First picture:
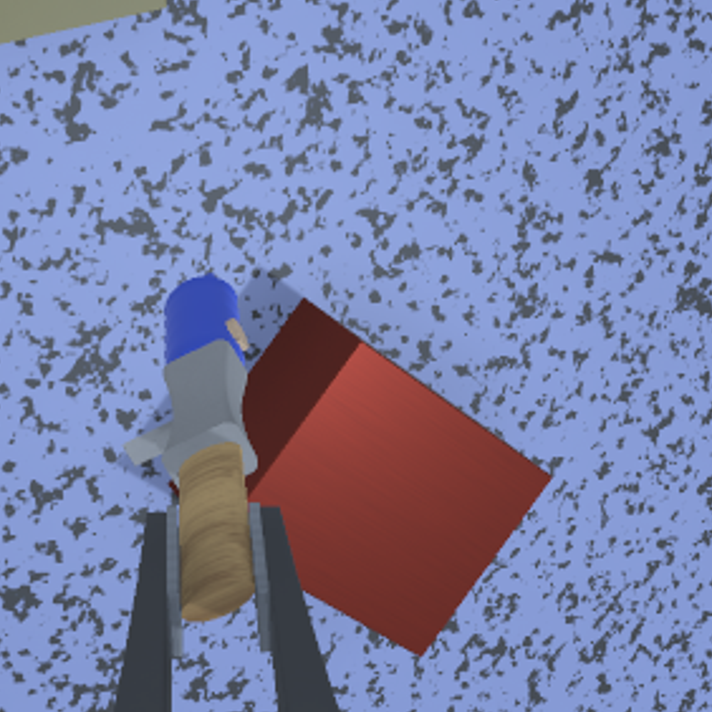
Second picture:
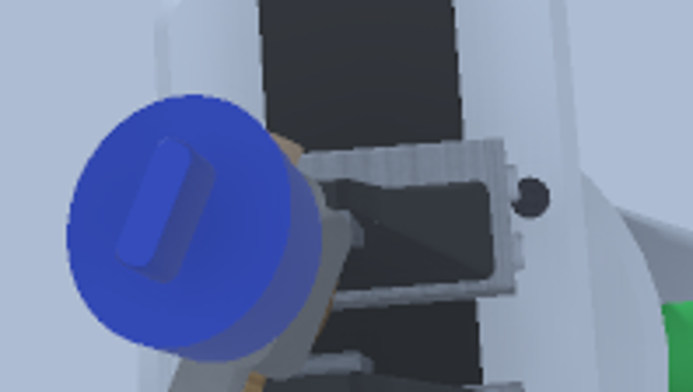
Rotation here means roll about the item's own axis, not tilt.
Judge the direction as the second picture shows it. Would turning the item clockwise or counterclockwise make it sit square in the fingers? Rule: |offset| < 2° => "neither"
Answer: counterclockwise

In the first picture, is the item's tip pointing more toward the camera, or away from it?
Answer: away

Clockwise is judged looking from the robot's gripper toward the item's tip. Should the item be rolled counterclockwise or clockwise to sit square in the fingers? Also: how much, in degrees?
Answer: 25.2° clockwise

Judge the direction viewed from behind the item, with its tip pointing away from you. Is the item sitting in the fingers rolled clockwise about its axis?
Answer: no
